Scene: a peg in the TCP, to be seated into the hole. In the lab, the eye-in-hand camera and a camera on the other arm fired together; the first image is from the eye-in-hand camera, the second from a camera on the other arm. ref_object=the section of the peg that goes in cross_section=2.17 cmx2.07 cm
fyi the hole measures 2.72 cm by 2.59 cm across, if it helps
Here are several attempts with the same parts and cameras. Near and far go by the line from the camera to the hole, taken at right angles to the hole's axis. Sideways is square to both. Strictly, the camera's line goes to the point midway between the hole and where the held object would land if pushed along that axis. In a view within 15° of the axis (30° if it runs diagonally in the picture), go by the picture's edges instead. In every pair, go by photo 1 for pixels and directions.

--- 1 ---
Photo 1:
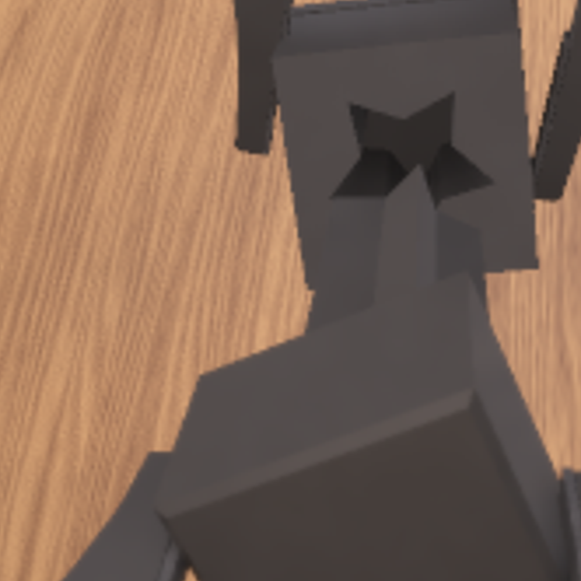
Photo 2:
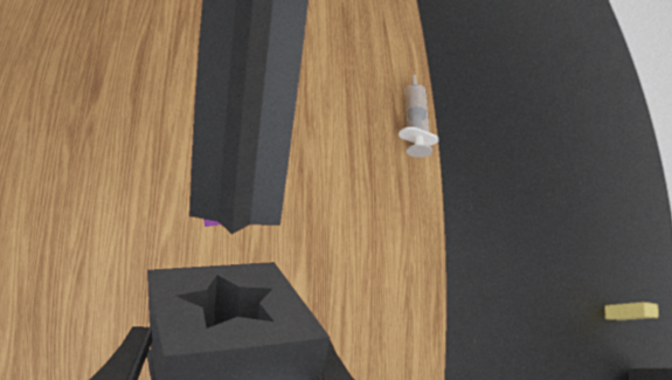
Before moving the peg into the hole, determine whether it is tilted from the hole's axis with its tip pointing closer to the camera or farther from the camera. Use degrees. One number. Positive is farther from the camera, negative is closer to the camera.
3
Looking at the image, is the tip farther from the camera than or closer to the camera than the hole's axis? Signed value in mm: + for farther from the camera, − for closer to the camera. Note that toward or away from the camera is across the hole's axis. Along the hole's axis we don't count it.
3.2
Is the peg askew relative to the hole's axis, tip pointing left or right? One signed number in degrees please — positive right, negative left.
0
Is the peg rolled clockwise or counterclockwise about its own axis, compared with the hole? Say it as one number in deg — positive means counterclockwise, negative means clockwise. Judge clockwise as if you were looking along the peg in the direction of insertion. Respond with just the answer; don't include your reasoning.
17
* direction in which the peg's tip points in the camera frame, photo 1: [-0.02, -0.39, 0.92]

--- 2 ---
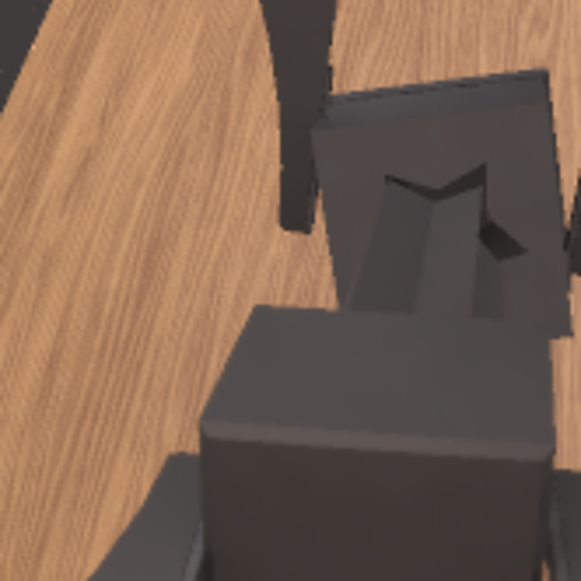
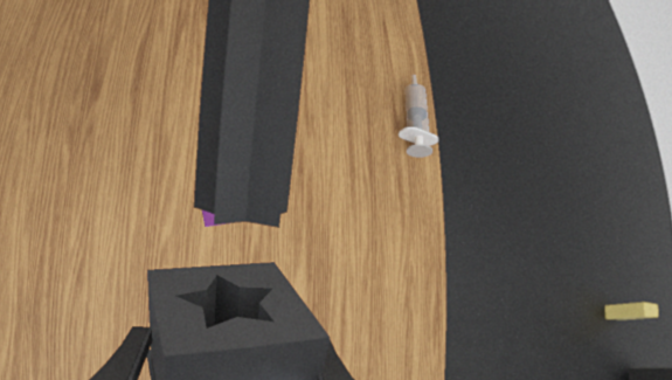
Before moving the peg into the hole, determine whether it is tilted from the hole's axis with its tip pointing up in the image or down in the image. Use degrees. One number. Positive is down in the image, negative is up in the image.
-4
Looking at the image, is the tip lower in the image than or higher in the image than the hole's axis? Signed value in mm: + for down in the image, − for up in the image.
-5.6
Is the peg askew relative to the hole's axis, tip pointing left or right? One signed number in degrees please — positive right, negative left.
1
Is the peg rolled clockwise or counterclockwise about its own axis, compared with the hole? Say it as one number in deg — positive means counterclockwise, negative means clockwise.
-10
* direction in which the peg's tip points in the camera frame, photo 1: [0.04, -0.38, 0.93]

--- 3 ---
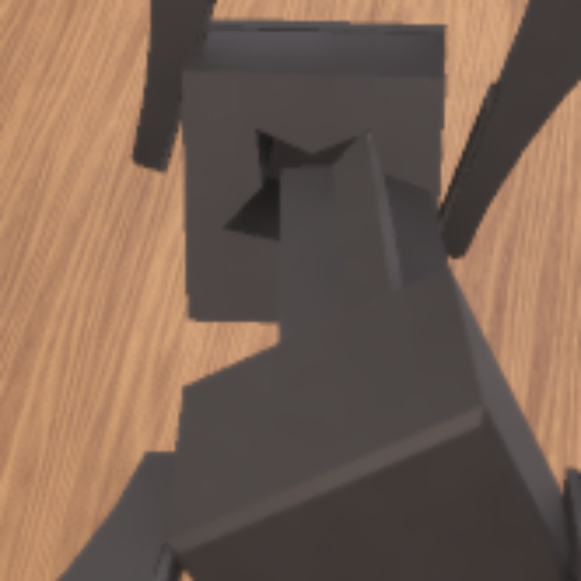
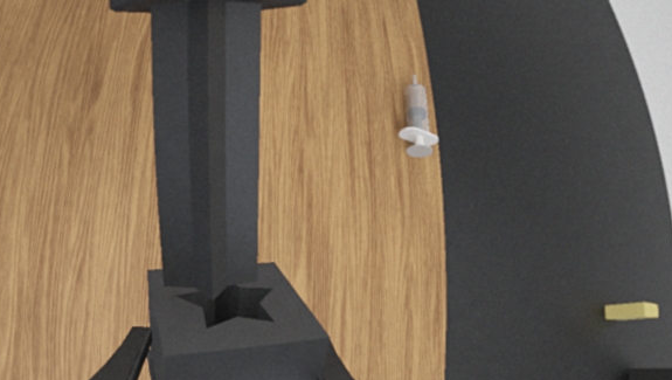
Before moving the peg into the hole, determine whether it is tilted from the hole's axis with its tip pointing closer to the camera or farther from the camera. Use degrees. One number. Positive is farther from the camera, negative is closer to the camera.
-3
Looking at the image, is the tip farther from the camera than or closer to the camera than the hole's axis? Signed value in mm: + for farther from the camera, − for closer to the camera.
-4.2
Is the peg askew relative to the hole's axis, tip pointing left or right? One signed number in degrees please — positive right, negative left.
-4
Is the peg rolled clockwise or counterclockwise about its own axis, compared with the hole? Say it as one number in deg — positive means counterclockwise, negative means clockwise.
27
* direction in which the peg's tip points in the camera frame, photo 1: [-0.11, -0.46, 0.88]

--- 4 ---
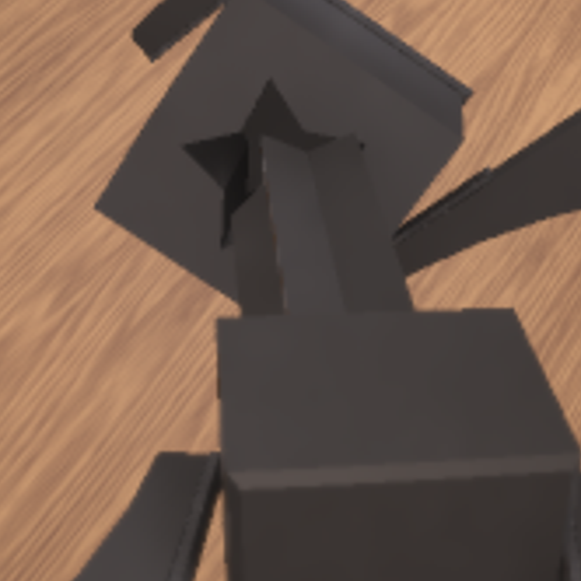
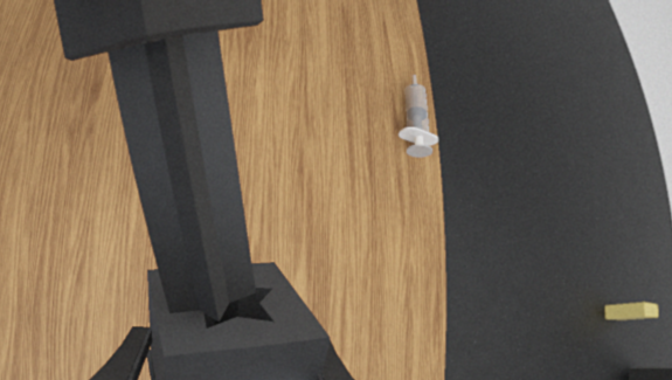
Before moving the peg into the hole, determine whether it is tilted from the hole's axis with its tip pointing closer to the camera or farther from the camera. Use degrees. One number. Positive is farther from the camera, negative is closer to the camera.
-3
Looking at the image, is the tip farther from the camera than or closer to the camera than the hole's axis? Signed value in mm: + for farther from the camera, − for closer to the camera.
0.2
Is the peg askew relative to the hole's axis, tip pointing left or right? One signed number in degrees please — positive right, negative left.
-12
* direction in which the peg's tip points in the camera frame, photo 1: [-0.19, -0.48, 0.86]

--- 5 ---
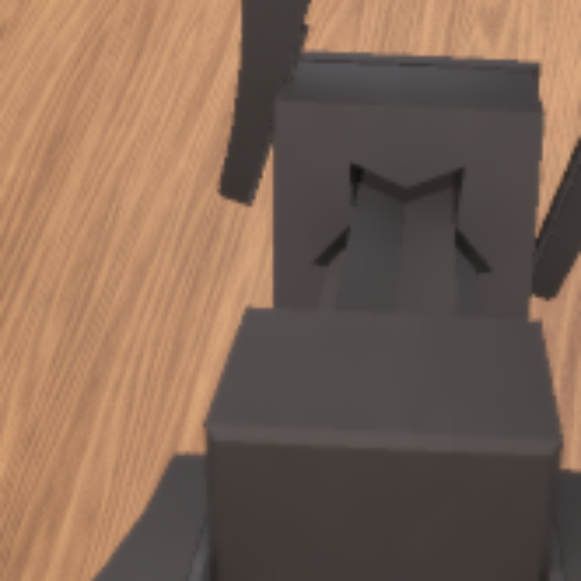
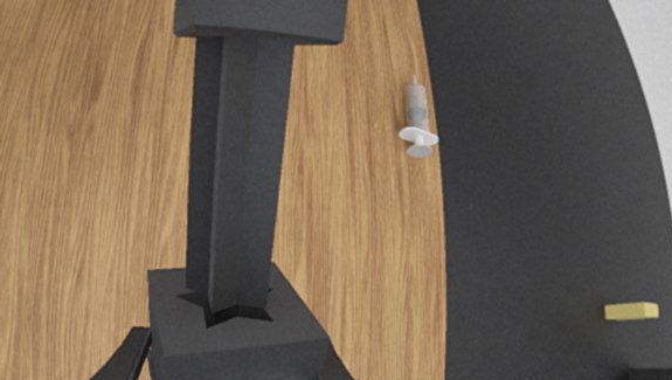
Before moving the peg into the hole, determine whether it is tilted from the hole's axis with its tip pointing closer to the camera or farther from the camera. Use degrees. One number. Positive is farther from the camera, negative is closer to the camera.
0
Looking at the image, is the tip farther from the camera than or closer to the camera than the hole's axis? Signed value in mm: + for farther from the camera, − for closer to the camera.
0.0
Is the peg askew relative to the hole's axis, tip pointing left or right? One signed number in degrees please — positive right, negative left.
0
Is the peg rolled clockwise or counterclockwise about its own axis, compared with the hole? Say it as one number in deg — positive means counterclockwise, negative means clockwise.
0
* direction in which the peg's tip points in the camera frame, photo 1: [-0.01, -0.37, 0.93]

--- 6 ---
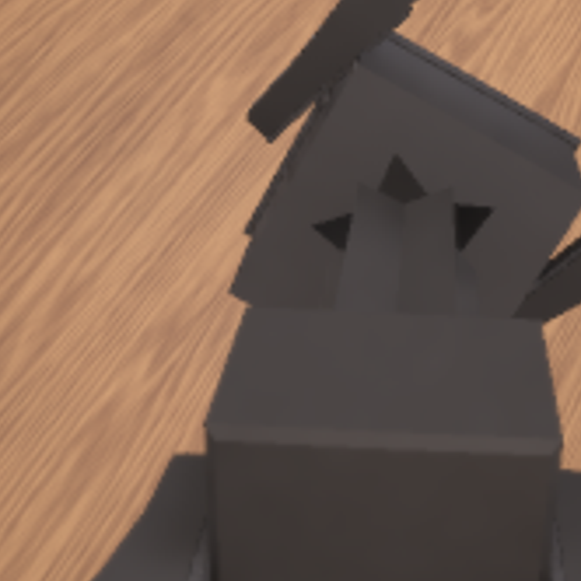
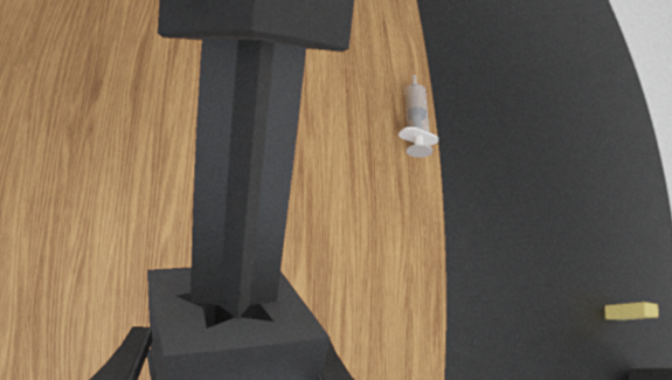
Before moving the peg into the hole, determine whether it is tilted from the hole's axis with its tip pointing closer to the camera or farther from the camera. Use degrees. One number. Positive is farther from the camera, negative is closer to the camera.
0
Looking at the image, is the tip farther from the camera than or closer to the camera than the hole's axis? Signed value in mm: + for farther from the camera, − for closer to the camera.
-0.7
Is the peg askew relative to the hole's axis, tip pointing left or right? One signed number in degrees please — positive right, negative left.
0
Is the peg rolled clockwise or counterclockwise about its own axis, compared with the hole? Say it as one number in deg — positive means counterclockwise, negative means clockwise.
28
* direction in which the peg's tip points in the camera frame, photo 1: [-0.01, -0.37, 0.93]
